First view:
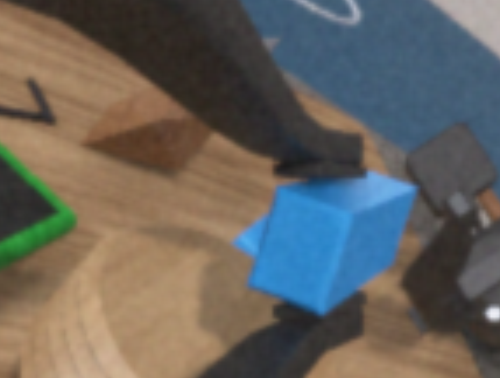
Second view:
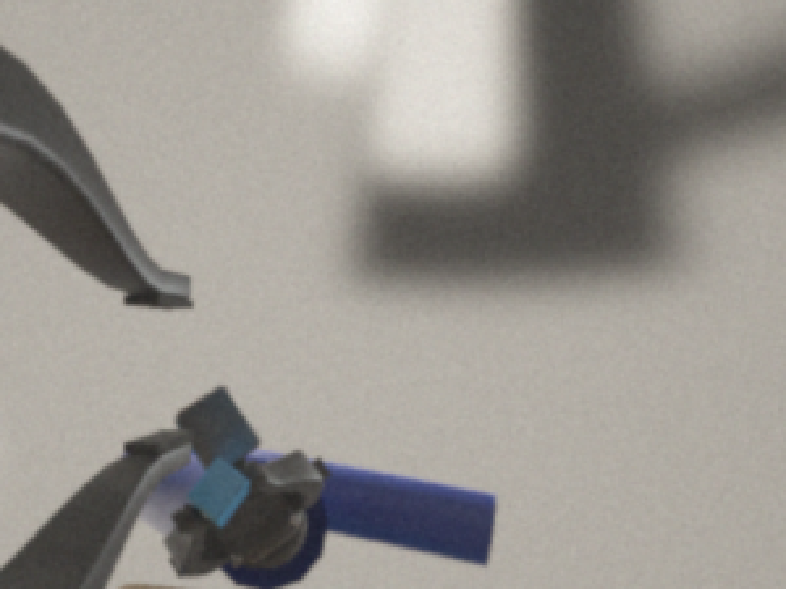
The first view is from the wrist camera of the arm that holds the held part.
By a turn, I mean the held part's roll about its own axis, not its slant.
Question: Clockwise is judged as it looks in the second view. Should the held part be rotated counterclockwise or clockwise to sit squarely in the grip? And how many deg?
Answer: Clockwise, 19°
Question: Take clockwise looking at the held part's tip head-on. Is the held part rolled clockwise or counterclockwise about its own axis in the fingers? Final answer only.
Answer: Counterclockwise
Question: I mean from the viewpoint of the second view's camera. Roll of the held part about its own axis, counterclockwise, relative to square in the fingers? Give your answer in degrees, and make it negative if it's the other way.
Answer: +19
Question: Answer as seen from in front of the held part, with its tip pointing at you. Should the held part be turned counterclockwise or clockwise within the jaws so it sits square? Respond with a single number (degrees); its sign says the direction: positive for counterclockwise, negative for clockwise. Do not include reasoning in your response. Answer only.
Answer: -19
